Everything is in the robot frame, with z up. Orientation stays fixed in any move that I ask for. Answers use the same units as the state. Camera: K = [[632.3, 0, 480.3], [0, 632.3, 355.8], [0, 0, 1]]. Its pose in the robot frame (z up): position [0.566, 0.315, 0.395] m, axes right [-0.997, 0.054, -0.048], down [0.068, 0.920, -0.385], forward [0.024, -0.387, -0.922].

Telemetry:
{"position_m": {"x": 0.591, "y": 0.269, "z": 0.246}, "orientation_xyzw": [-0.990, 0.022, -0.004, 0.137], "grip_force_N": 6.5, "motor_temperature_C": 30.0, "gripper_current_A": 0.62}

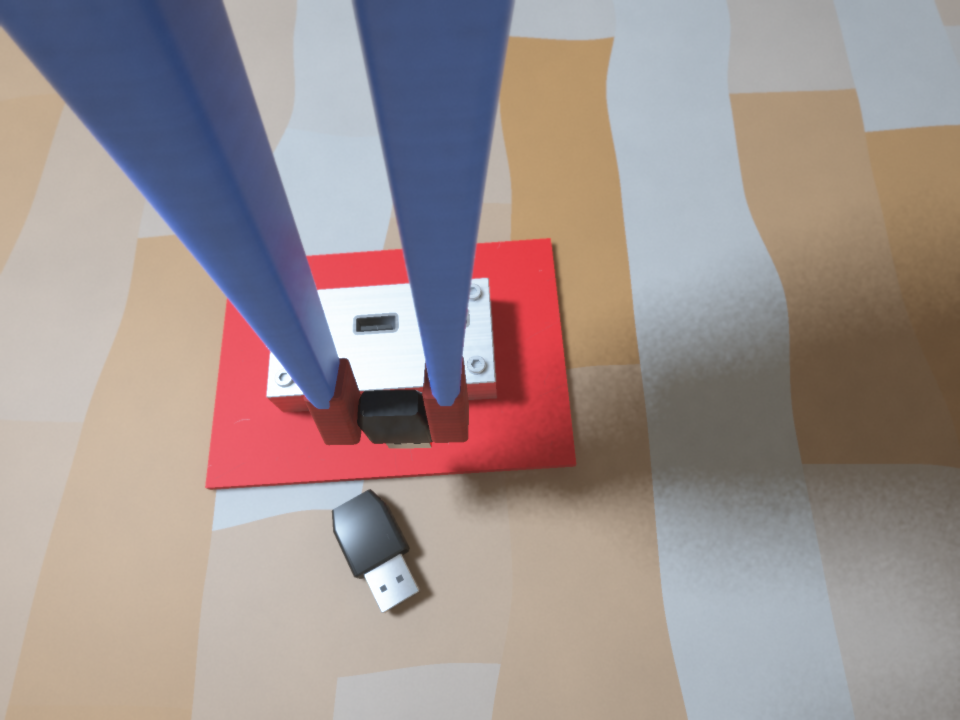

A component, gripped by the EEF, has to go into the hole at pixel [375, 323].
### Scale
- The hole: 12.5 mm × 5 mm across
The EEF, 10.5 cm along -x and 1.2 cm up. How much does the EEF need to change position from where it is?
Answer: {"x": -0.105, "y": 0.000, "z": 0.012}
